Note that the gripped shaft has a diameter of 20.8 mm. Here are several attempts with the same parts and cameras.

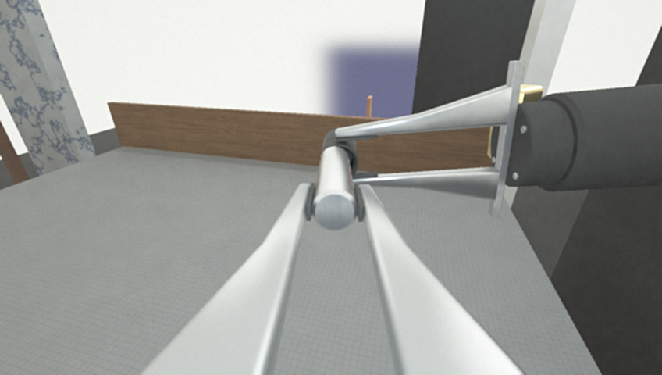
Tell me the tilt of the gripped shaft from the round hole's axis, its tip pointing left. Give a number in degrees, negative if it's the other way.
1
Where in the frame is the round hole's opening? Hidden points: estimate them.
[339, 163]
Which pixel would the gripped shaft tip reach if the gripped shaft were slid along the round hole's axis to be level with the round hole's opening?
[334, 158]

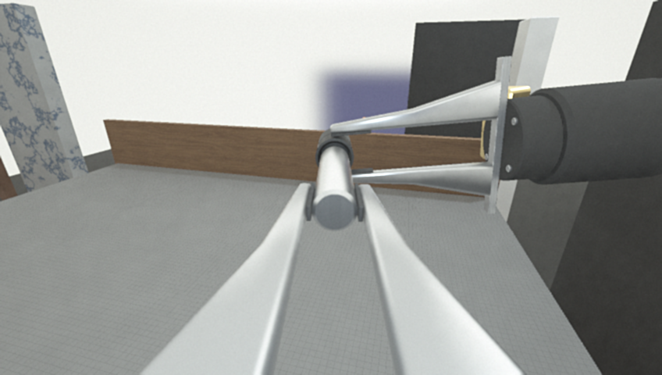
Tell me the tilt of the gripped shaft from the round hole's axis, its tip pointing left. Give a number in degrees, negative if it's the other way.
0
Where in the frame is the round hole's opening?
[334, 157]
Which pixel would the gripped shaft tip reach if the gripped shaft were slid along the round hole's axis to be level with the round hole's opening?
[334, 157]

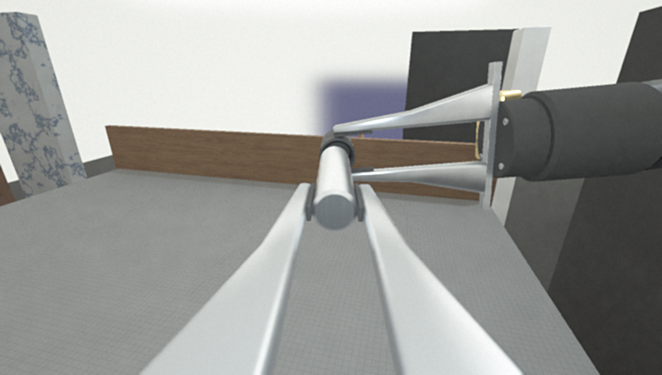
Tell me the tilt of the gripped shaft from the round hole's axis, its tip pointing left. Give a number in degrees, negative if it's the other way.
0
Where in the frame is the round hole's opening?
[337, 156]
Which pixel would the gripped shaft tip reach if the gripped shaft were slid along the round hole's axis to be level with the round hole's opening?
[334, 154]

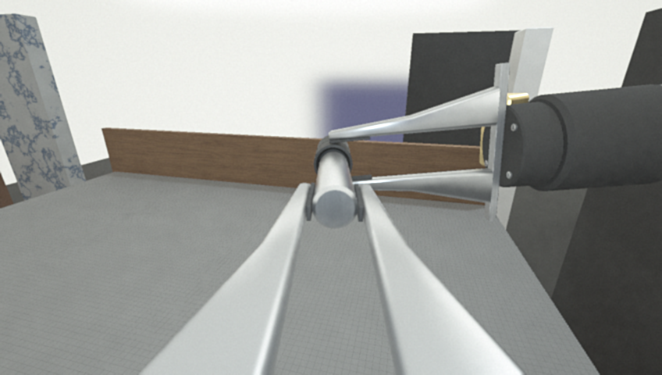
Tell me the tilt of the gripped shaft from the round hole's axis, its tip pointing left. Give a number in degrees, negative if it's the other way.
0
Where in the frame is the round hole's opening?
[333, 164]
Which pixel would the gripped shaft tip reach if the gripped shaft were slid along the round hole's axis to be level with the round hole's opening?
[333, 164]

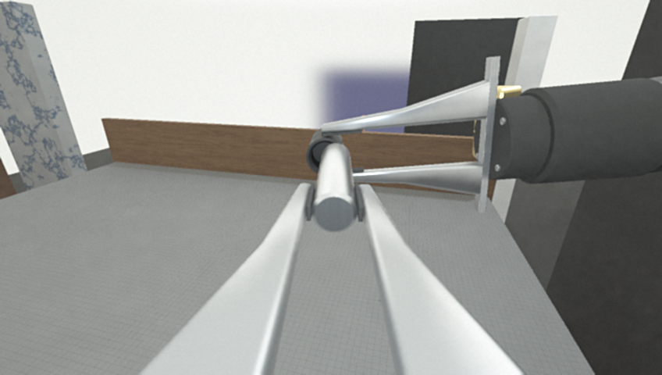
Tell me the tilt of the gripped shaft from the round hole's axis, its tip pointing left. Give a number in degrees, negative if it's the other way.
-1
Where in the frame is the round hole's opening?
[325, 157]
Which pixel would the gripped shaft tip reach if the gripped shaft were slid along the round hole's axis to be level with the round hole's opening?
[335, 153]

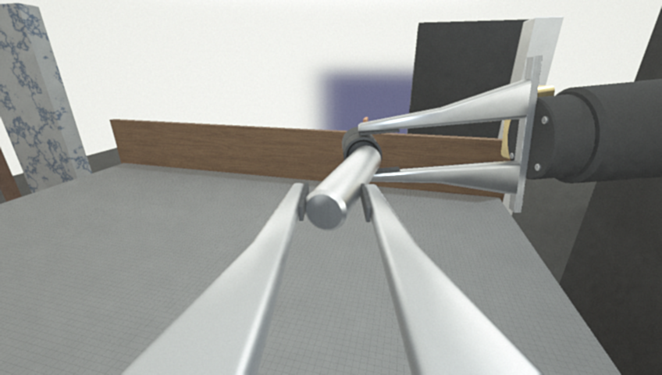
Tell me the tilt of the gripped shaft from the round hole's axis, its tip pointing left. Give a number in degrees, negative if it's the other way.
-18
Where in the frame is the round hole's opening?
[362, 156]
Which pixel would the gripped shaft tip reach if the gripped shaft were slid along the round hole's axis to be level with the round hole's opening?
[365, 155]

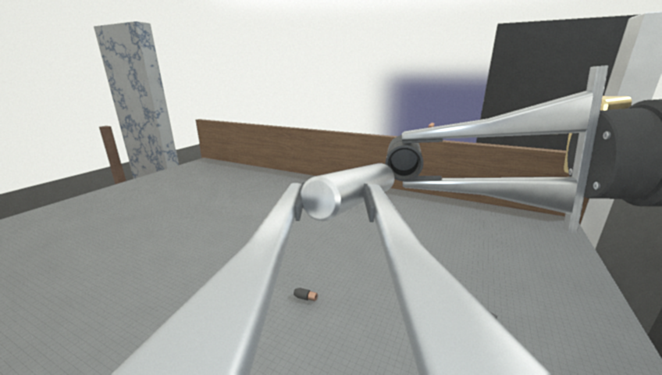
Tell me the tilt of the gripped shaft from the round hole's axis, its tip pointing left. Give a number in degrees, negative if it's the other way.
-14
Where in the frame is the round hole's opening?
[404, 163]
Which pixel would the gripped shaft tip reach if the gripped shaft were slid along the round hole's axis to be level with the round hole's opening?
[383, 167]

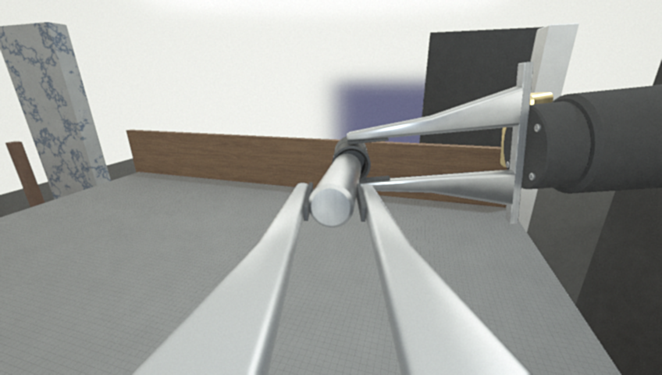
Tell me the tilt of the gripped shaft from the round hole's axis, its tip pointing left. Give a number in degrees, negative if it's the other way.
-4
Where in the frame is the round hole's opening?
[351, 165]
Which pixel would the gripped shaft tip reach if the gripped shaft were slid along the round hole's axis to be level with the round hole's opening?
[347, 165]
